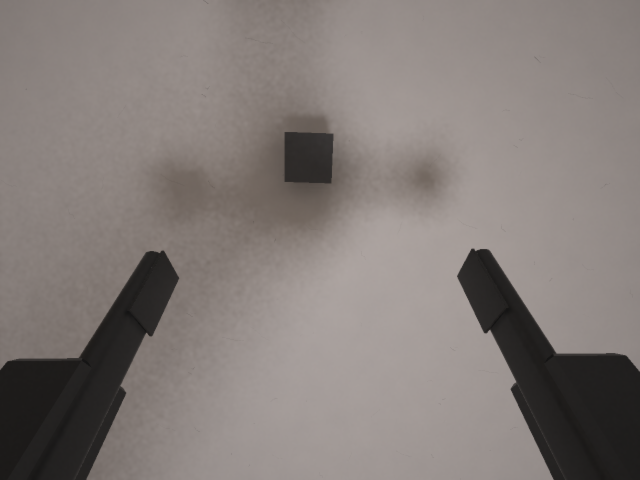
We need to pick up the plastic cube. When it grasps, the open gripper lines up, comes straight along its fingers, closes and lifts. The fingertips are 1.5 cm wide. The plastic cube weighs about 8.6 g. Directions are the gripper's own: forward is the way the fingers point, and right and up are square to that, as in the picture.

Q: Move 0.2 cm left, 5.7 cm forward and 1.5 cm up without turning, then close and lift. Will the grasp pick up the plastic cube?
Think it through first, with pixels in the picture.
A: Open fingertips: (203, 151) and (422, 150)
Their height above the table: 1.2 cm
Way in: clear.
The fingers overlap it by 1.5 cm from their tips.
Width at the pads: 2.0 cm
Once gripped, the pads press on it head-on.
Weight: about 8.6 g
Center of mass: (309, 159)
The pads can hold that.
Answer: Yes.
